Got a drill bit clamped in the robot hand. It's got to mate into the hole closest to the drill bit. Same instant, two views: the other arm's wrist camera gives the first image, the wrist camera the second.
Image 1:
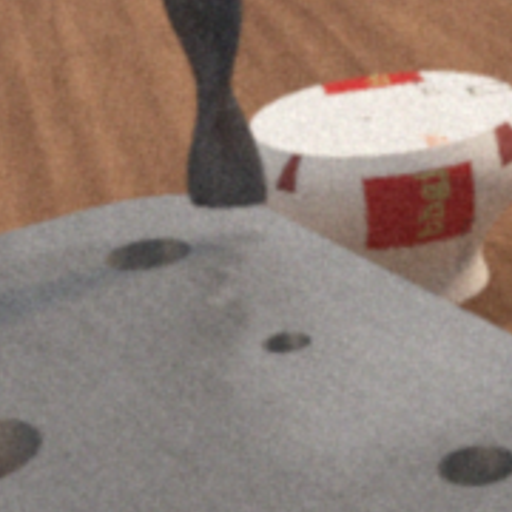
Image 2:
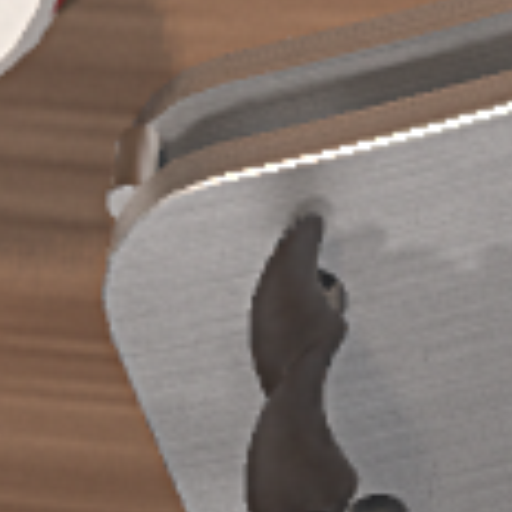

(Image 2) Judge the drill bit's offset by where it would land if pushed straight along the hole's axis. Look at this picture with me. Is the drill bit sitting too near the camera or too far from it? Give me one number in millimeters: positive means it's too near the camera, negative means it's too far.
+10.4 mm
